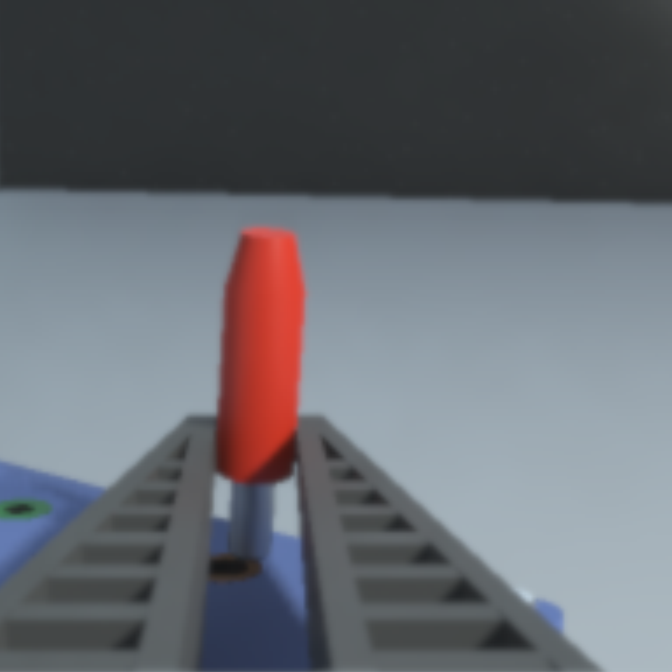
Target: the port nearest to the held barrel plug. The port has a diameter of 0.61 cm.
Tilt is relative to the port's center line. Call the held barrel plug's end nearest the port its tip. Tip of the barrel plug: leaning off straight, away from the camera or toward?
Away
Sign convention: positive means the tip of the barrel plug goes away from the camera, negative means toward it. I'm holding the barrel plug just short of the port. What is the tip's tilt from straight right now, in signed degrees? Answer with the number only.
3
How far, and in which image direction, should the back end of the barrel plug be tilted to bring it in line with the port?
3° to the left
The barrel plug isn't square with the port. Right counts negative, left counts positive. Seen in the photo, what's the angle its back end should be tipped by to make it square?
3°
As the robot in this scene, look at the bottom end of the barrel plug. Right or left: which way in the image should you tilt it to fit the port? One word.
right
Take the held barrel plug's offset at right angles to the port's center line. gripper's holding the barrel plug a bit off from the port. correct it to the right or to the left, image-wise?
to the left
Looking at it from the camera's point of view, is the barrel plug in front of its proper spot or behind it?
behind
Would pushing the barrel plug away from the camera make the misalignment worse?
Yes
